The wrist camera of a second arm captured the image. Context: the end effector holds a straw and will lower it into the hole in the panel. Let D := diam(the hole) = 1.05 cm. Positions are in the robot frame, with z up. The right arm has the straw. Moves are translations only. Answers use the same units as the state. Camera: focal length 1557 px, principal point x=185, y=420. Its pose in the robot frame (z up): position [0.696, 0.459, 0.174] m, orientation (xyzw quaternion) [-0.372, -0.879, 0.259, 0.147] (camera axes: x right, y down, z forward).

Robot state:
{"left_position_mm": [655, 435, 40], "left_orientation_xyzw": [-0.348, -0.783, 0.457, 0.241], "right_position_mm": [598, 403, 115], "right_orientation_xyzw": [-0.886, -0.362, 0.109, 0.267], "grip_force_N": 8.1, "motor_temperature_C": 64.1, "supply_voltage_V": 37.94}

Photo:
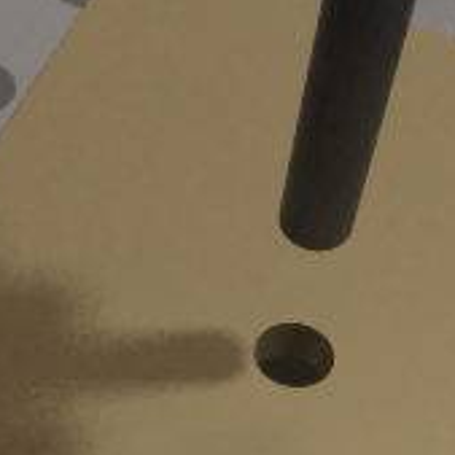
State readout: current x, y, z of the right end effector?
[598, 403, 115]
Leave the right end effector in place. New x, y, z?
[598, 403, 115]
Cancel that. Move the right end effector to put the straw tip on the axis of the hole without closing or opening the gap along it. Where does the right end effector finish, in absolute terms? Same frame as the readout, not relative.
[596, 402, 115]
